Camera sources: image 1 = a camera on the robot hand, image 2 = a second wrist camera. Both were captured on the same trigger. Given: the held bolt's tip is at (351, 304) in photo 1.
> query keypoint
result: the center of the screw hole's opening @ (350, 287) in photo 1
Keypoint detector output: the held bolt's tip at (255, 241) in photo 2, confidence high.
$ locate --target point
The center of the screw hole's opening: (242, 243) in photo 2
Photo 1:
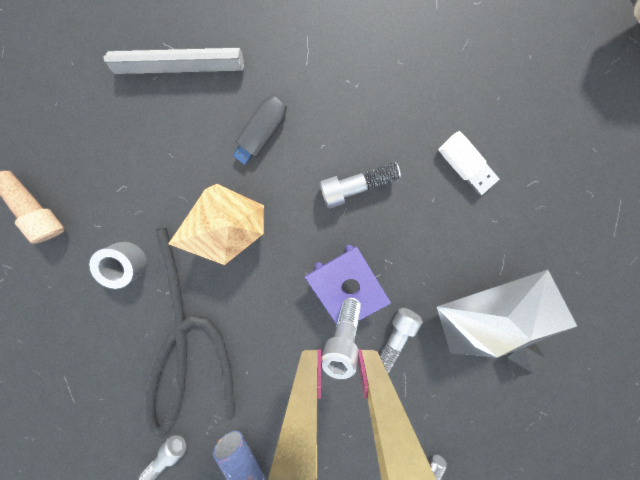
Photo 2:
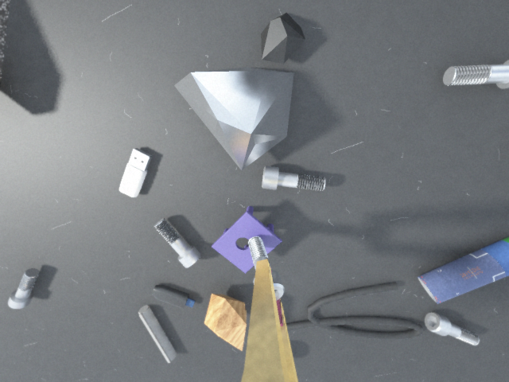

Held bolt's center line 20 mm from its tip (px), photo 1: (345, 331)
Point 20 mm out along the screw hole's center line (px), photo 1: (355, 305)
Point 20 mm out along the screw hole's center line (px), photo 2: (239, 261)
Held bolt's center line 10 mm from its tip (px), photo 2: (258, 252)
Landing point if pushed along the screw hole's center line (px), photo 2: (255, 240)
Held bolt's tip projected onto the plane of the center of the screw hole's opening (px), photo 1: (351, 303)
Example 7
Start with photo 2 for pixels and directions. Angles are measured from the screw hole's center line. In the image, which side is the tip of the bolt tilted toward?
Left
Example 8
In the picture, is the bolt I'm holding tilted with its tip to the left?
Yes
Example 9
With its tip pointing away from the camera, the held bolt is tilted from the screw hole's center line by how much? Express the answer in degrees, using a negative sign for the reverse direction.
-8
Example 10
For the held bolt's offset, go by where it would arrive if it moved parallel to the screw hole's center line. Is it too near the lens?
Yes
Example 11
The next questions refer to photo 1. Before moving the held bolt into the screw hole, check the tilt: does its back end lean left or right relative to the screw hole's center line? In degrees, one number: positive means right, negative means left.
-16
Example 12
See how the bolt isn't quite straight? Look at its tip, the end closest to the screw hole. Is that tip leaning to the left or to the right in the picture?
Right
